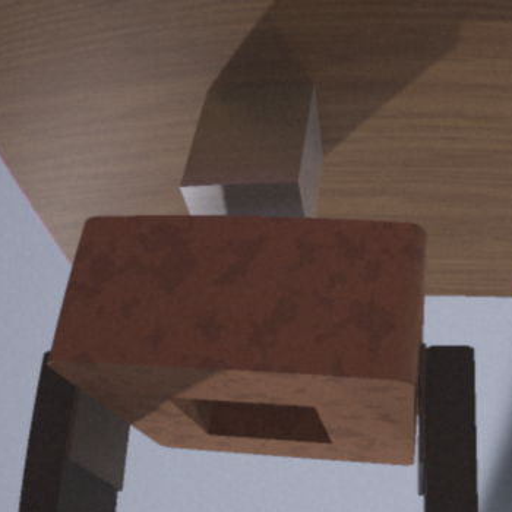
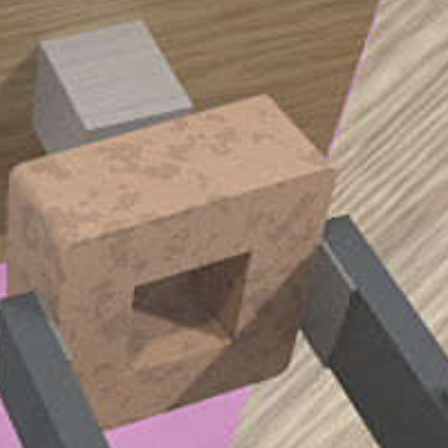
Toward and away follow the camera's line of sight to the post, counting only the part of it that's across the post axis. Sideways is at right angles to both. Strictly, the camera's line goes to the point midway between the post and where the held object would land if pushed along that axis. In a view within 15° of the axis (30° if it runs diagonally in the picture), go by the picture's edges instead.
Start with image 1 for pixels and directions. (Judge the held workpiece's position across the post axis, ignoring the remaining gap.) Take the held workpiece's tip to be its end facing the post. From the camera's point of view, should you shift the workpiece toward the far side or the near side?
The far side
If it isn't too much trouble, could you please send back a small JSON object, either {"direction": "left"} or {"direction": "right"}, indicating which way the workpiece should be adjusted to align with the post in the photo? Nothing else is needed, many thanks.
{"direction": "left"}
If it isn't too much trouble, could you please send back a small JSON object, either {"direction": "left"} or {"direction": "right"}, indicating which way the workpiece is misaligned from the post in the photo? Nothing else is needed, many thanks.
{"direction": "right"}
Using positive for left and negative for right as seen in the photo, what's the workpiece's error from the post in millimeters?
-5 mm
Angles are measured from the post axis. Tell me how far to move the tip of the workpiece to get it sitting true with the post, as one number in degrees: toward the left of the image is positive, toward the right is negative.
2°
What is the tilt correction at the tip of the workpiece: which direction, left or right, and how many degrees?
Left, 2°
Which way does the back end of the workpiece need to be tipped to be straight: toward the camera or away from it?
The back end needs to be tipped toward the camera.
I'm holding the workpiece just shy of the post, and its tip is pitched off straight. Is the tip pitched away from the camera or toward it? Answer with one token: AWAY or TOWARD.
TOWARD
